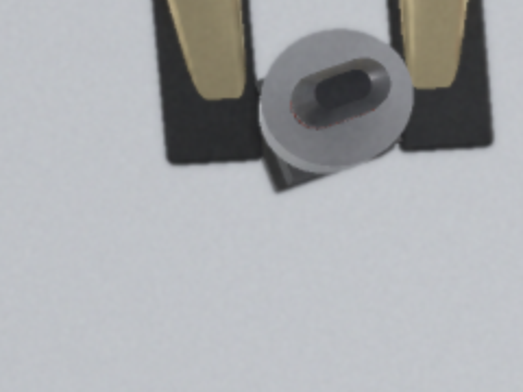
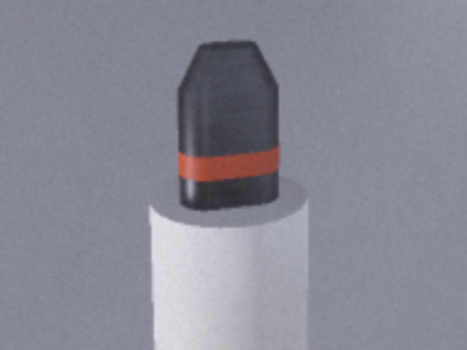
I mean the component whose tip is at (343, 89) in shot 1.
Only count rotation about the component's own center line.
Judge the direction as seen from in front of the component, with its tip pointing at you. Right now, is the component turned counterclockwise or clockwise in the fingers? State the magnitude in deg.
counterclockwise, 17°
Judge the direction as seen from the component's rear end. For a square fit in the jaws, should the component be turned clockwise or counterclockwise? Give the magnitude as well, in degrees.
counterclockwise, 17°
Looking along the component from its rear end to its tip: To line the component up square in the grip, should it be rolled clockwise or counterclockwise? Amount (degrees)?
counterclockwise, 17°
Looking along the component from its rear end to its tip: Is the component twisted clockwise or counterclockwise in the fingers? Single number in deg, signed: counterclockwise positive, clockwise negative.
-17
